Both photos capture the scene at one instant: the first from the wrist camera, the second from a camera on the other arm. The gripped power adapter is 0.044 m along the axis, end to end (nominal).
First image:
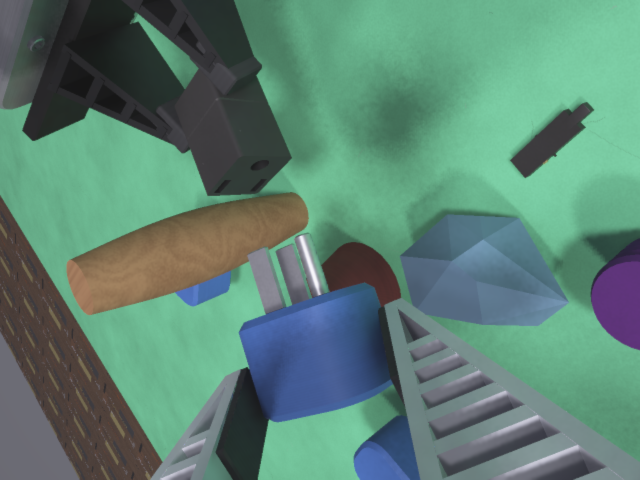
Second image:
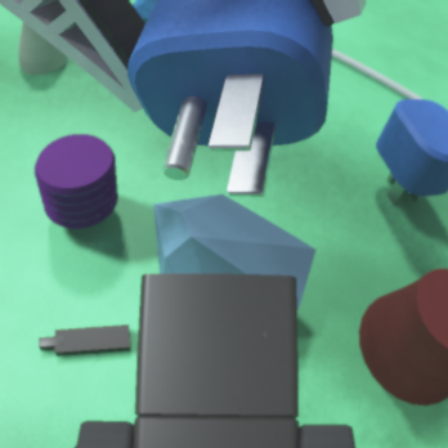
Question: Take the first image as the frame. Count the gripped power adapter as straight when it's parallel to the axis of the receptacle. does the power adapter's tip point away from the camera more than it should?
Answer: no
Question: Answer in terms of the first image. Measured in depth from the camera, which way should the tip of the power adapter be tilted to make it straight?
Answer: Away from the camera
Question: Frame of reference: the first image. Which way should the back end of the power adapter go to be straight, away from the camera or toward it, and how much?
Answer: Toward the camera, 9 degrees.
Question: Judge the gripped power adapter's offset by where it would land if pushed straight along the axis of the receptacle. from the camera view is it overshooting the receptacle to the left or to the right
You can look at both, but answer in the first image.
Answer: to the right
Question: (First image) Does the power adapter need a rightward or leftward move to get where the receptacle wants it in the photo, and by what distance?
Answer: Leftward, 2.4 mm
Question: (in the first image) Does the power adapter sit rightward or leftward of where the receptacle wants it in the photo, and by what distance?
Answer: Rightward, 2.4 mm
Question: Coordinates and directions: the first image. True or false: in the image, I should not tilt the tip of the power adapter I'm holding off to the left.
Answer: False
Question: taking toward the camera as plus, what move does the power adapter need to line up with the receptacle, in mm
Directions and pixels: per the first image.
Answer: -0.6 mm
